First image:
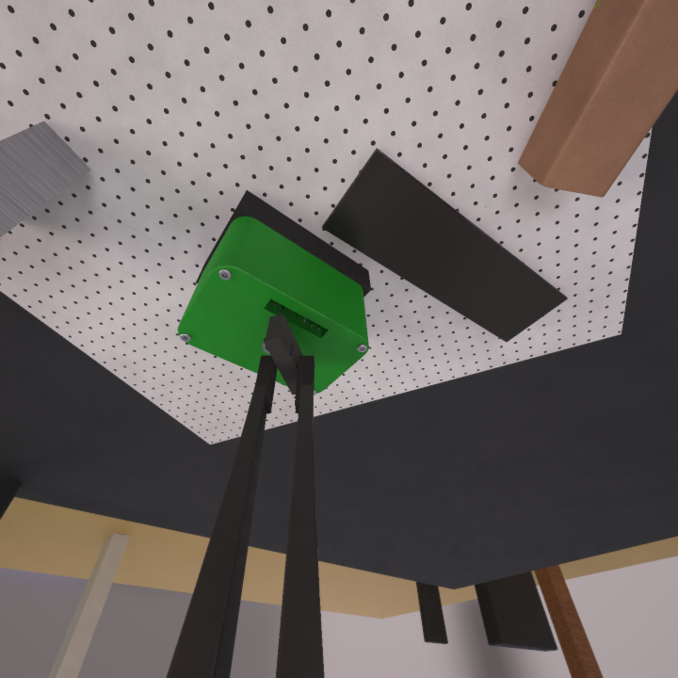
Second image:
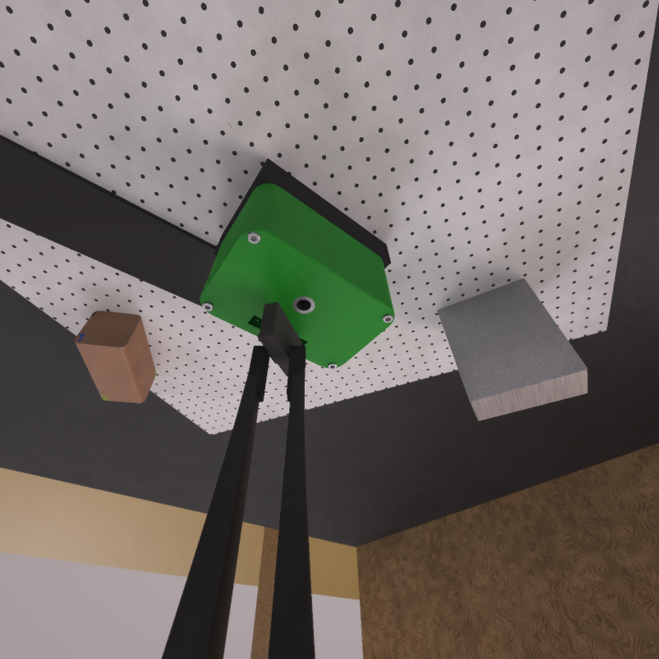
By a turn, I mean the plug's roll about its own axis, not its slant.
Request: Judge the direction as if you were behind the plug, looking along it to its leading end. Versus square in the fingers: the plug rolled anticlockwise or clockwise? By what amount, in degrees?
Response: anticlockwise, 17.5°
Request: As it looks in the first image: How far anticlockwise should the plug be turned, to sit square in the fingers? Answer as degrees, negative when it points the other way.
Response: -17.5
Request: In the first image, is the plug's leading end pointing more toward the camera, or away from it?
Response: away
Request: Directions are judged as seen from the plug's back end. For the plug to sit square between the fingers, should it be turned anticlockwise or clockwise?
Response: clockwise
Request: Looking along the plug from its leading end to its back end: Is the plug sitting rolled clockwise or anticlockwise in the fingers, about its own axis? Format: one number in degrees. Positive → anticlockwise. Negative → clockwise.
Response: -17.5
